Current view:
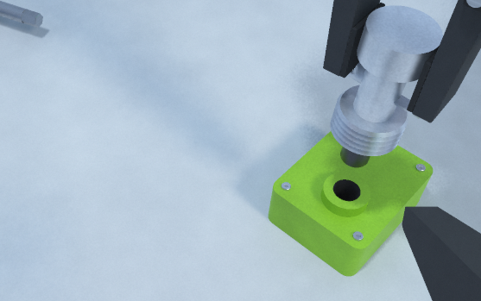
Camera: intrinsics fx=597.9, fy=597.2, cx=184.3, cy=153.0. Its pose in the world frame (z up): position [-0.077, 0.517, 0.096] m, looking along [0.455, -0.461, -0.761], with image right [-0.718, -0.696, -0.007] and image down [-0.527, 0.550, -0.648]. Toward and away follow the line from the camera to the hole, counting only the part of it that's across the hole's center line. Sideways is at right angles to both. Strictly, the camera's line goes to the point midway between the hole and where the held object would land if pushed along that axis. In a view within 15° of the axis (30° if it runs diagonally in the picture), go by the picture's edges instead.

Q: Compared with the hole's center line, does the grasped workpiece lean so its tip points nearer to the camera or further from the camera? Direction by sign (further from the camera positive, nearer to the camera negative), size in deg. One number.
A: +0.8
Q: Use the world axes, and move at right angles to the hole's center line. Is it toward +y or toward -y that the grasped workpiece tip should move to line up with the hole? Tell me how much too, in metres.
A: -y, 0.0045 m
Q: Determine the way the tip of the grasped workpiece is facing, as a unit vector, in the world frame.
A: [0.04, 0.00, -1.00]
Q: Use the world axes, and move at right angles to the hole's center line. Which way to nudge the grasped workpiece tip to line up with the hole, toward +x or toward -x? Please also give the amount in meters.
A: +x, 0.0002 m
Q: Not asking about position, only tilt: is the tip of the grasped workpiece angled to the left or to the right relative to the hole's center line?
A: left
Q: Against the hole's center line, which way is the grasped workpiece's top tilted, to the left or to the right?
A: right
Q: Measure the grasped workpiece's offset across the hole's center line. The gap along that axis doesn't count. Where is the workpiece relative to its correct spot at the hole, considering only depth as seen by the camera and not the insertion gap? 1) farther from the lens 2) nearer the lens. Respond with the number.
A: 2
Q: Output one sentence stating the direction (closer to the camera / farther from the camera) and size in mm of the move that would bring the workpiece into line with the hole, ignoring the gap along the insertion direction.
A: Move it 4.3 mm farther from the camera.
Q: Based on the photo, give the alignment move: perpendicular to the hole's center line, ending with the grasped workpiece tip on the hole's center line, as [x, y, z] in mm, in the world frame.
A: [0.2, -4.5, 0.0]
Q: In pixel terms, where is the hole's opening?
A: (346, 190)
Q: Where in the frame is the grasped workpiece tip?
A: (354, 157)
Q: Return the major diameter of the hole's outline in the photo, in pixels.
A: 28 px
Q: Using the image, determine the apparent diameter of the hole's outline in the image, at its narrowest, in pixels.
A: 21 px
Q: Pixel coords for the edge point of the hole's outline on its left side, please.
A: (333, 185)
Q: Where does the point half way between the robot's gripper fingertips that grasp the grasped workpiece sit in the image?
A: (387, 80)
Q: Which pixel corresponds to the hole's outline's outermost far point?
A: (350, 180)
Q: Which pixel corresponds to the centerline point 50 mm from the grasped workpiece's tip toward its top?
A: (391, 62)
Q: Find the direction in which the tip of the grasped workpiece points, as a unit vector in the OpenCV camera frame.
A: [-0.02, 0.63, 0.78]
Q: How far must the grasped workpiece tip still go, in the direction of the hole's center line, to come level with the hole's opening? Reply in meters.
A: 0.0262 m
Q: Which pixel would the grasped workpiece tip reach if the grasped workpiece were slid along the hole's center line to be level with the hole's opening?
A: (341, 196)
